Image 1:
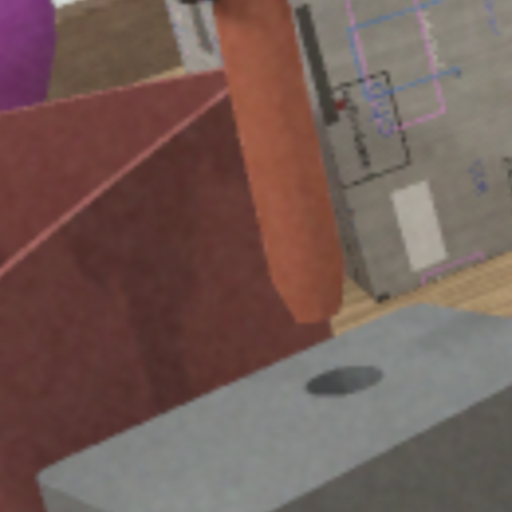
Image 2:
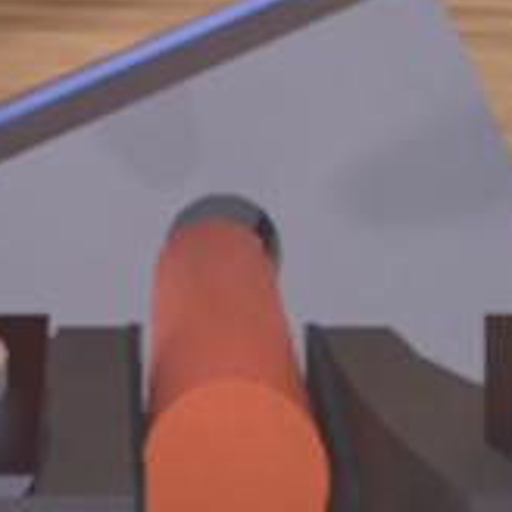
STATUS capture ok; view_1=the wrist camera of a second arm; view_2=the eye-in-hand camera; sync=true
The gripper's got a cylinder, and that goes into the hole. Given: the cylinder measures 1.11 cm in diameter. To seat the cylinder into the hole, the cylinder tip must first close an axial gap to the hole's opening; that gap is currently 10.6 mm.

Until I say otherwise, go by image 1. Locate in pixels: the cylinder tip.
[318, 315]

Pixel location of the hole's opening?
[344, 380]

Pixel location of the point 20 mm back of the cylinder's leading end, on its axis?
[288, 185]

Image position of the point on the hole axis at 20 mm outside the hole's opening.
[320, 253]

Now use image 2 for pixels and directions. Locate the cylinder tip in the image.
[212, 266]

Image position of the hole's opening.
[222, 254]

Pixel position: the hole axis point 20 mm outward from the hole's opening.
[236, 304]

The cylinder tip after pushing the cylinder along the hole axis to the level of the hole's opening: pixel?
[206, 241]

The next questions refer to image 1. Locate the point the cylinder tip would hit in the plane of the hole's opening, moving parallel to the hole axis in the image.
[331, 381]

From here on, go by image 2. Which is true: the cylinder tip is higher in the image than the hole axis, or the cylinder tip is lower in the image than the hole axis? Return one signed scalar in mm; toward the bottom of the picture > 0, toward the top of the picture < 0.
-1.2

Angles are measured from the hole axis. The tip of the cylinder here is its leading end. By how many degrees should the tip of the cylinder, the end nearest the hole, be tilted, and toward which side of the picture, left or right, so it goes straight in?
2.1° to the left

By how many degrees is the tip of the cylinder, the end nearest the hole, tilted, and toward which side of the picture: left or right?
2.1° to the right

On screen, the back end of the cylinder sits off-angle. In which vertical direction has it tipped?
Up

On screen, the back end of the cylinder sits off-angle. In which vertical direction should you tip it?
Down
